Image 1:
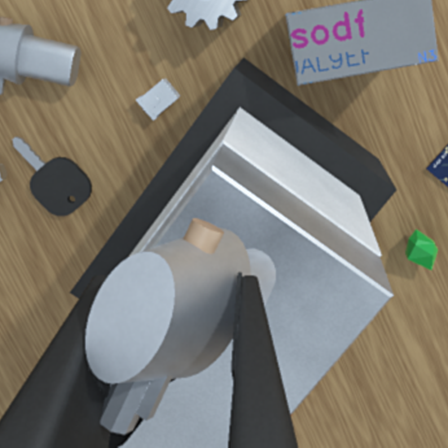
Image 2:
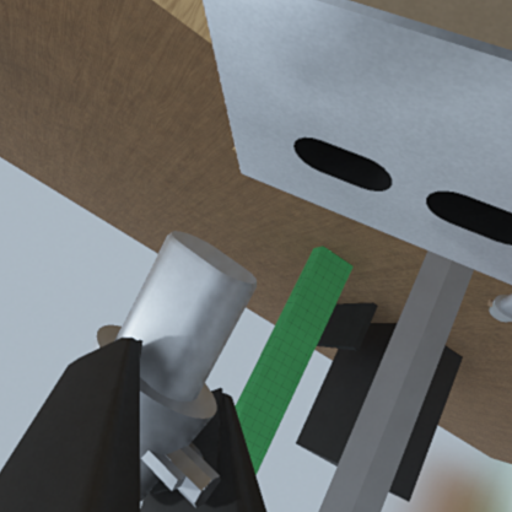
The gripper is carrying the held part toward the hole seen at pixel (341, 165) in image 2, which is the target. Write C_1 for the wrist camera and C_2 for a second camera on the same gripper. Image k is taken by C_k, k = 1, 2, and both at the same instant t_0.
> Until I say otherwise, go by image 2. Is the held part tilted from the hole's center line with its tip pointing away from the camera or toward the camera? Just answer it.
toward
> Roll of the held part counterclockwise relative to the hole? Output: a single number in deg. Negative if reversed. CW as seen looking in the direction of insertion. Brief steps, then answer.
Across its tip, its midline runs from [179, 231] to [251, 283]
Matched to the hole, that would run from [173, 231] to [256, 282]
So it's rolled about 14° counterclockwise
So: +14
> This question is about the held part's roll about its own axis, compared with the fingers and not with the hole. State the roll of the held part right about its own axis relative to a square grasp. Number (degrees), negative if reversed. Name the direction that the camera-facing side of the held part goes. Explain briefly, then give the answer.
Across its tip, its midline runs from [179, 231] to [251, 283]
Square in the fingers, that would run from [195, 236] to [234, 279]
So it's rolled about 27° right
So: +27
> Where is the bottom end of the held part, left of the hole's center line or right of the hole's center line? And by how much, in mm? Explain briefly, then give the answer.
Tip at [213, 256], hole at [341, 165]
Gap along the axis ≈ 26.1 mm
Pushed straight in, it lands at [277, 141]
Its miss has a component of 67.1 px left
Scale that way ≈ 5.25 px/mm
Offset = 67.1 / 5.25 = 12.8 mm
So: left, 12.8 mm
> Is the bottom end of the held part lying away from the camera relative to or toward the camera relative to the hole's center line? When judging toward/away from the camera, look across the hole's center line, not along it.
away
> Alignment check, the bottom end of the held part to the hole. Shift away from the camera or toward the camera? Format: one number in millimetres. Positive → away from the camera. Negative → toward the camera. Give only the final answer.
-3.8
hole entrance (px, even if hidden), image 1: [225, 284]
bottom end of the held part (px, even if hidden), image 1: [245, 291]
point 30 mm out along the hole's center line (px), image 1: [210, 346]
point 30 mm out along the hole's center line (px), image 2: [270, 305]
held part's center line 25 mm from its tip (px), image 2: [153, 372]
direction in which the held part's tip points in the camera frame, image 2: [0.46, -0.87, -0.16]
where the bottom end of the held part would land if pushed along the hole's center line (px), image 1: [252, 245]
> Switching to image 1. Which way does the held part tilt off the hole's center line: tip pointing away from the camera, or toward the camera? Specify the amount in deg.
away, 18 degrees
